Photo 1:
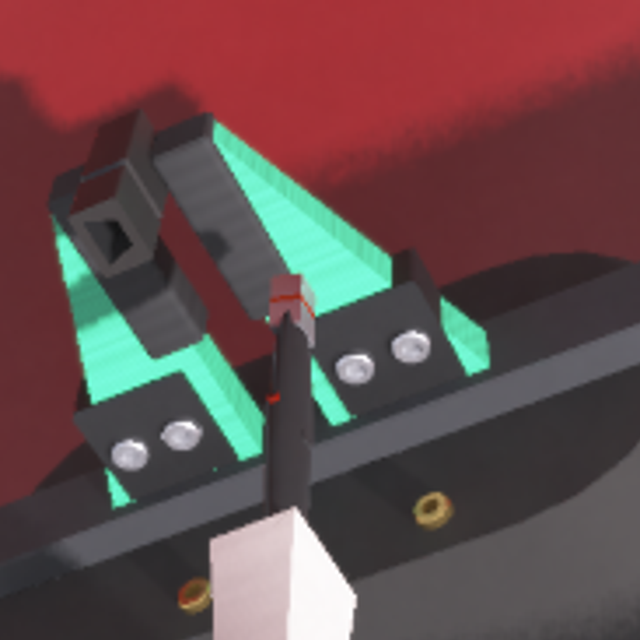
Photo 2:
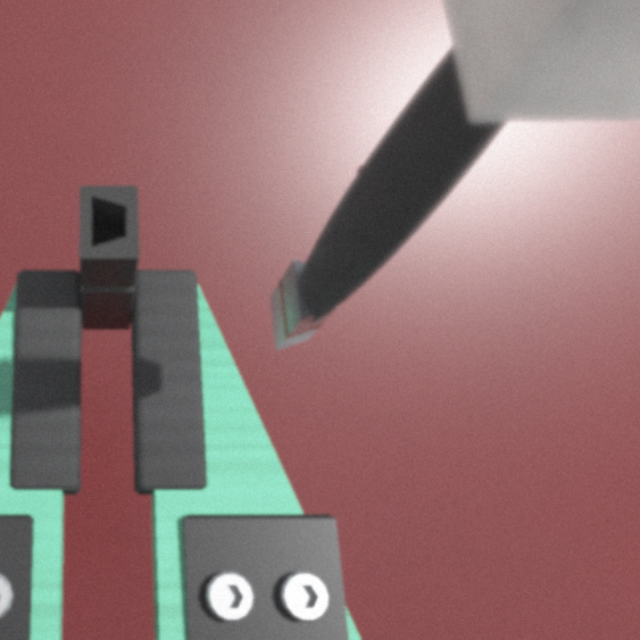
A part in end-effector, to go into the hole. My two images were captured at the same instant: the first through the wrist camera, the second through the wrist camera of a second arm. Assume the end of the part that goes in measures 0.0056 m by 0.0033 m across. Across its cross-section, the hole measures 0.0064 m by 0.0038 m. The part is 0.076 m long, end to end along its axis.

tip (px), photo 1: (296, 288)
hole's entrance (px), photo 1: (110, 238)
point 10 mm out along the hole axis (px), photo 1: (97, 285)
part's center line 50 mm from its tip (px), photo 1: (281, 617)
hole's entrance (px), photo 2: (109, 221)
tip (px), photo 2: (288, 323)
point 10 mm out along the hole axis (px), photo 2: (110, 171)
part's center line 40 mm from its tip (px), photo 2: (495, 62)
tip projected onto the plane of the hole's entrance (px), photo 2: (280, 335)
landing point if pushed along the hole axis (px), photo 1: (297, 272)
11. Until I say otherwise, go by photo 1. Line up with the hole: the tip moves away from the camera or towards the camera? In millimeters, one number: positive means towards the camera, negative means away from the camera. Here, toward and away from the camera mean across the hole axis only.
0.1
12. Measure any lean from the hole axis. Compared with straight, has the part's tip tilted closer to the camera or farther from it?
Closer to the camera.
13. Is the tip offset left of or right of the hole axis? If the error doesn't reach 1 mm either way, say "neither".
right
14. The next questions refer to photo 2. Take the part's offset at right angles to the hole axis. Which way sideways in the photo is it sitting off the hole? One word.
right
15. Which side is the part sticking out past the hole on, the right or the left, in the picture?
right
